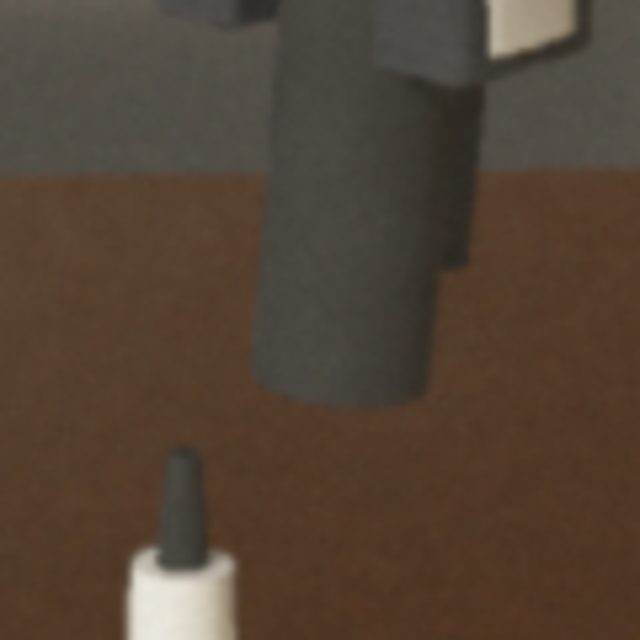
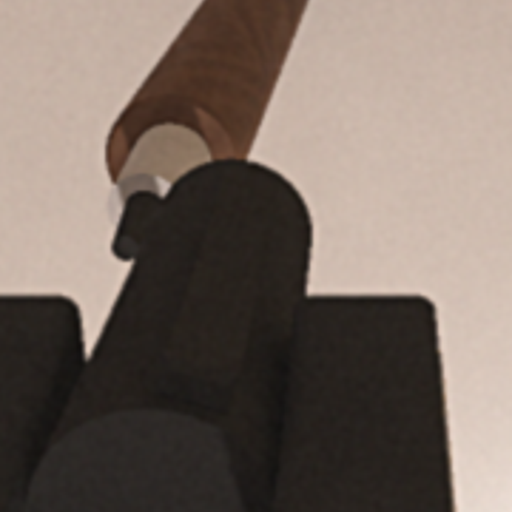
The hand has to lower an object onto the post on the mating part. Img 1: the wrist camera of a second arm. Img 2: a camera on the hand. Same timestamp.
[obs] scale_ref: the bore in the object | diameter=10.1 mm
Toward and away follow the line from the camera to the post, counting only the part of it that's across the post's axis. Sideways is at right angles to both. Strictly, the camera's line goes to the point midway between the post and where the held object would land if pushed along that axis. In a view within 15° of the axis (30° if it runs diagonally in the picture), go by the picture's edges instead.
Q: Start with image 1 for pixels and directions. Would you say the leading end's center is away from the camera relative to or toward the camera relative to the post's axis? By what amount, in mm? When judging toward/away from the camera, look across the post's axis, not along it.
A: 4.8 mm toward

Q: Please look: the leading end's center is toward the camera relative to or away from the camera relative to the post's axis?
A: Toward

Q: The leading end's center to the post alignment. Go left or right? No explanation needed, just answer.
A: Left

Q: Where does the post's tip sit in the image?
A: (183, 451)

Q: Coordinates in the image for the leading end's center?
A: (339, 381)

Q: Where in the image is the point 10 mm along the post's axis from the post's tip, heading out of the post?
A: (184, 328)

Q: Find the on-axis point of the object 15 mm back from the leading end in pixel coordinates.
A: (356, 187)

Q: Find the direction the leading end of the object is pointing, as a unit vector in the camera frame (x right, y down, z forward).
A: [-0.05, 0.95, 0.30]

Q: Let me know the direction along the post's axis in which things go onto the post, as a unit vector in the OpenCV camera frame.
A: [0.02, 0.96, 0.30]

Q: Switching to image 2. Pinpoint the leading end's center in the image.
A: (234, 232)

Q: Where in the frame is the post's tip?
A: (124, 248)

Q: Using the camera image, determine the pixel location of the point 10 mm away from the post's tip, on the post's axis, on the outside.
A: (98, 296)

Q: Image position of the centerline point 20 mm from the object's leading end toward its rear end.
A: (206, 332)

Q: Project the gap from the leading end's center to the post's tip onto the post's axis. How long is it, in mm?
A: 7.4 mm

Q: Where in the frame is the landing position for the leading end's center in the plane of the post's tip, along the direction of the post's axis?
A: (246, 199)

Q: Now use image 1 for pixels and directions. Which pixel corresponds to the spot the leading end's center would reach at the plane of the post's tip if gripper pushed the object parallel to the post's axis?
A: (336, 475)
